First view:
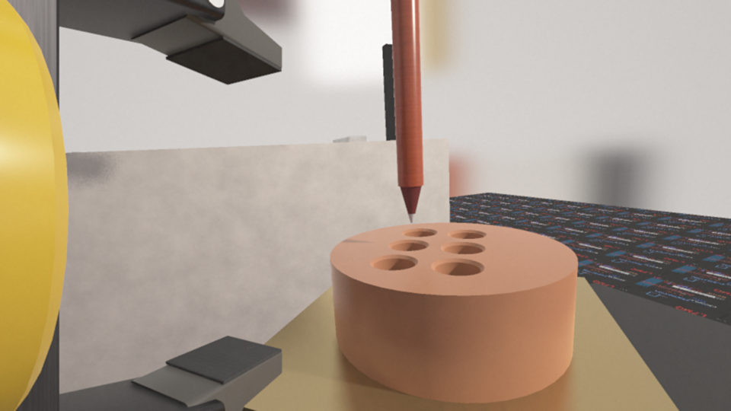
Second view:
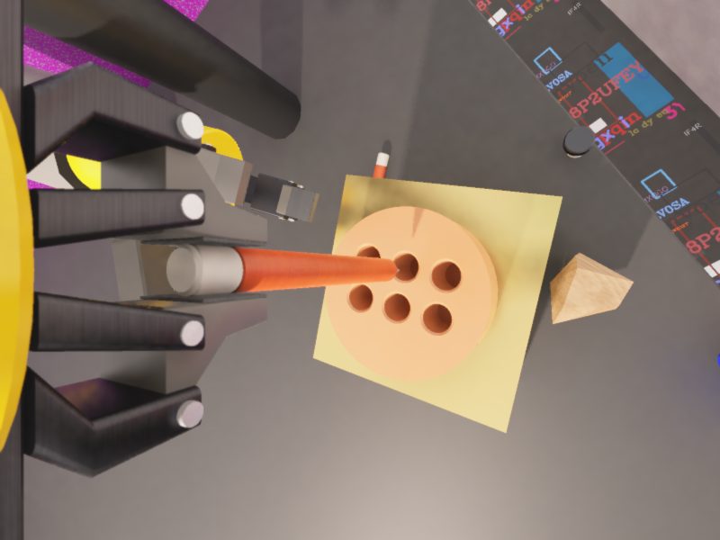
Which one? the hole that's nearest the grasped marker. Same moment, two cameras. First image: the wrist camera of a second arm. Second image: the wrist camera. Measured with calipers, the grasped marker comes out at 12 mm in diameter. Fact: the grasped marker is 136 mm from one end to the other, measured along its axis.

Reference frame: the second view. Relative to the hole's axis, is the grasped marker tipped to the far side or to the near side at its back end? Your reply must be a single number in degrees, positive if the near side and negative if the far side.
-0.2

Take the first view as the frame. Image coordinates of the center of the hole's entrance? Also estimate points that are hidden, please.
(408, 245)

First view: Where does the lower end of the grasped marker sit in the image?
(411, 222)

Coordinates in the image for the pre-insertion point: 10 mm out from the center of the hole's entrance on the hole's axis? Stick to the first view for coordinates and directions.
(407, 224)

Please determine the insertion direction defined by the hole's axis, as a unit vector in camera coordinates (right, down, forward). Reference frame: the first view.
[0.06, 0.98, 0.17]

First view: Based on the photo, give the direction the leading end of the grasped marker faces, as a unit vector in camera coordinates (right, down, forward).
[0.06, 0.98, 0.17]

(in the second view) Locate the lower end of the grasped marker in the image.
(398, 270)

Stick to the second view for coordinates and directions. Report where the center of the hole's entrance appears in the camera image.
(404, 266)

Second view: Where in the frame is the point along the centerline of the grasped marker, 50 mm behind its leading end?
(357, 270)

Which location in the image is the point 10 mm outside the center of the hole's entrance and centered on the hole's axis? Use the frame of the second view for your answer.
(398, 266)

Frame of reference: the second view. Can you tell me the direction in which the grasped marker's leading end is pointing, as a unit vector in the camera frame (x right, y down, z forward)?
[0.45, 0.00, 0.89]

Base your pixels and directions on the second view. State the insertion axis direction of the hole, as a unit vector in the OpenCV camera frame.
[0.45, 0.00, 0.89]

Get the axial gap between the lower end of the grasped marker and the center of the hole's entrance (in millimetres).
11 mm

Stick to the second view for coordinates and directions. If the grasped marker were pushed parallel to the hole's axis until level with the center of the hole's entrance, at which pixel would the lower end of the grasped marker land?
(404, 270)

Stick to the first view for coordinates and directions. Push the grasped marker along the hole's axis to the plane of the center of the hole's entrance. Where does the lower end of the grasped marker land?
(412, 244)

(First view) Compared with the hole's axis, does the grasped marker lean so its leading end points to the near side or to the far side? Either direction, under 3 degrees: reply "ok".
ok
